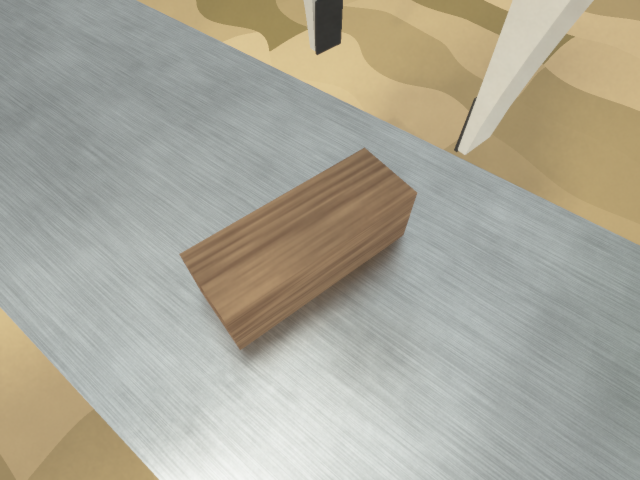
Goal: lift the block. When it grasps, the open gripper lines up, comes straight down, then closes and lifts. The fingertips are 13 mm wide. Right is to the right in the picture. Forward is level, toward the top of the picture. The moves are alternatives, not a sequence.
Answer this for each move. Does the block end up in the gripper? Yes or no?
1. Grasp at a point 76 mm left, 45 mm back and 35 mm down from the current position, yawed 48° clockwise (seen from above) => No
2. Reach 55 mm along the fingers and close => Yes
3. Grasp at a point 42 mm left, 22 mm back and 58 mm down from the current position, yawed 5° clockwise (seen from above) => Yes
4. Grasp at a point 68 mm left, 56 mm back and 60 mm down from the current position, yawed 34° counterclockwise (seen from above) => No
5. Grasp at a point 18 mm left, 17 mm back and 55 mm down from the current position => Yes
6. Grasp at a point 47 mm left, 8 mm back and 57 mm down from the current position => No
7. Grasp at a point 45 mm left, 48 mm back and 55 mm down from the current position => Yes
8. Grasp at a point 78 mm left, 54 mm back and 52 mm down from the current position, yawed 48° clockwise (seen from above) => No
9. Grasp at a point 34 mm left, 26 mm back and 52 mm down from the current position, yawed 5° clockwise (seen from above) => Yes
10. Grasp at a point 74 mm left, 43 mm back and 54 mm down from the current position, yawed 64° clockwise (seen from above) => No
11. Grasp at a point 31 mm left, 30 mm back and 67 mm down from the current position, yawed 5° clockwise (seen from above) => Yes
